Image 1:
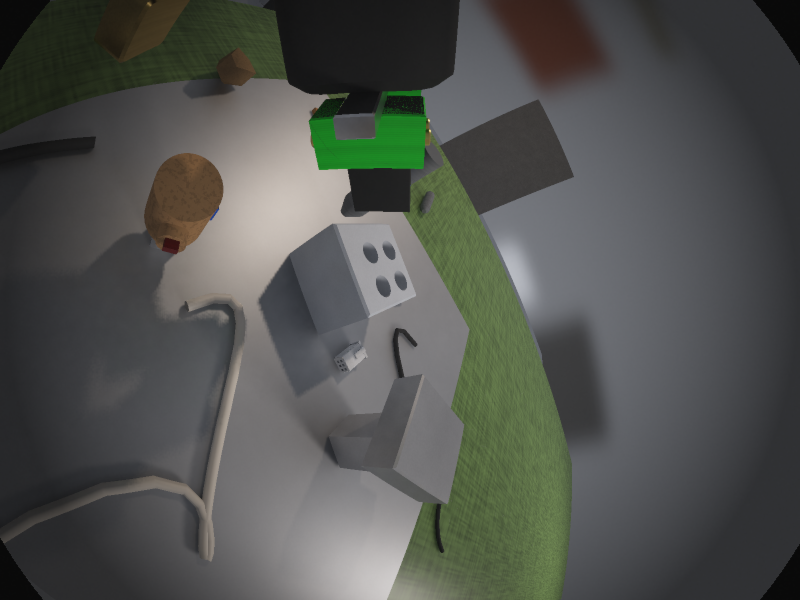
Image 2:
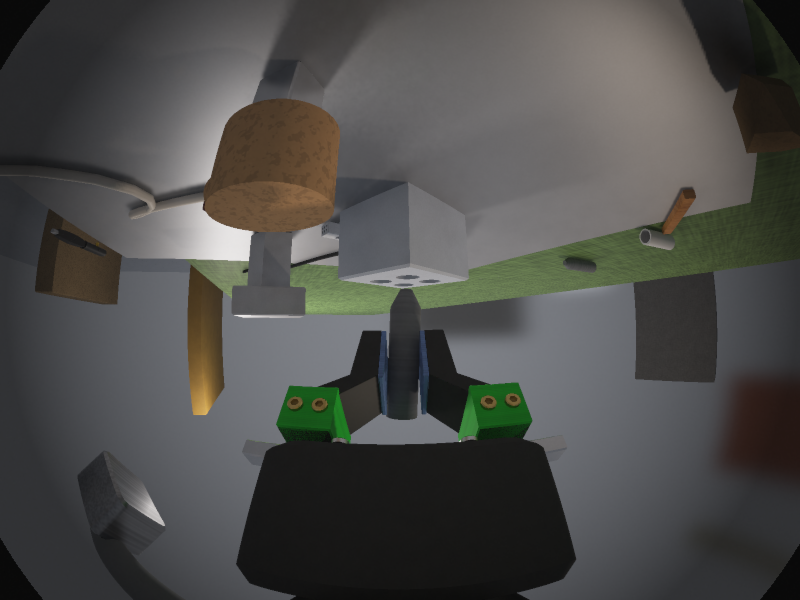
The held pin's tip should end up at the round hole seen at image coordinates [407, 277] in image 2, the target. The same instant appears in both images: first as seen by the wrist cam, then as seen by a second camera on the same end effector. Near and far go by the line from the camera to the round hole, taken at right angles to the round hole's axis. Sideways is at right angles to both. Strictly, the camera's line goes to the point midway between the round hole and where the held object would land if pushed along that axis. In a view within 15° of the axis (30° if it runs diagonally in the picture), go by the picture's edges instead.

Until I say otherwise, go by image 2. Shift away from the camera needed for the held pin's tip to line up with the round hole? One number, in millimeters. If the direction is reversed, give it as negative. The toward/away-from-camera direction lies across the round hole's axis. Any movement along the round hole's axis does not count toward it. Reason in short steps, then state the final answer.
Image 2: tip at [406, 289], round hole at [407, 277]
Image 1: tip at [344, 212], round hole at [370, 252]
Let g be the gap along the axis, d the offset away from image 2's camera, and s the offset to the right in image 2
s ≈ -0.9 mm
In image 2 it looks 5.5 mm out along the axis: 0.99 g + 0.17 d = 5.5
In image 1 it looks -24.6 mm across the axis (down is positive): 0.77 d - 0.64 s = -24.6
Solving: g = 11.2 mm, d = -32.7 mm
Answer: 32.7
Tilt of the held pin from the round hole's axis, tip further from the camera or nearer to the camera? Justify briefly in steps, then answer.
If it were straight, the held pin would be seen about 83° from end-on
It's seen about 78° from end-on
Its back end leans 83 - 78 = 5° nearer to the camera, so its tip points further from the camera
Answer: further
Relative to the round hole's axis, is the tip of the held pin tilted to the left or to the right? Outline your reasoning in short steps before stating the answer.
Tip at [406, 289]
50 mm back along its center line: [402, 403]
If it were straight, that would be at [407, 401]
The difference has a component of 5.7 px to the left
At about 2.27 px/mm, that's 5.7 / 2.27 = 2.5 mm
Its back end leans asin(2.5 / 50) = 3° that way, so its tip points to the right
Answer: right
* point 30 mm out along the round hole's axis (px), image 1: [412, 232]
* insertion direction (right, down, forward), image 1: [-0.80, 0.28, 0.53]
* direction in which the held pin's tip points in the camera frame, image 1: [-0.75, 0.27, 0.60]
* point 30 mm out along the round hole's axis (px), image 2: [408, 331]
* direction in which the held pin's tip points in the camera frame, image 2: [0.04, -0.99, 0.16]
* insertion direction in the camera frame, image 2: [-0.01, -1.00, 0.08]
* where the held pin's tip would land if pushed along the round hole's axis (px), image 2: [405, 265]
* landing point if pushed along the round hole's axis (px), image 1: [330, 222]
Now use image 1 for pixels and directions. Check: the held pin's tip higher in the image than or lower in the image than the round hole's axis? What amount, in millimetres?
26.5 mm higher
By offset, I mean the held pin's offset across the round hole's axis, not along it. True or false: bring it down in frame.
True
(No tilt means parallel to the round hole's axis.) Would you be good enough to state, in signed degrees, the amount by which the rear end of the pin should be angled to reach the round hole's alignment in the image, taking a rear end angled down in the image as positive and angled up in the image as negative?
+2°
